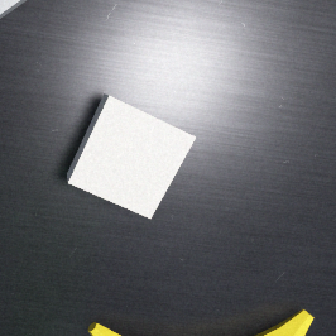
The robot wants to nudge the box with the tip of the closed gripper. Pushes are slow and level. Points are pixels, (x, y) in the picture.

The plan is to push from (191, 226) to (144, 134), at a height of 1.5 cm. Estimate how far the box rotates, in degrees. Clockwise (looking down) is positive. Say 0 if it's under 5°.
-33
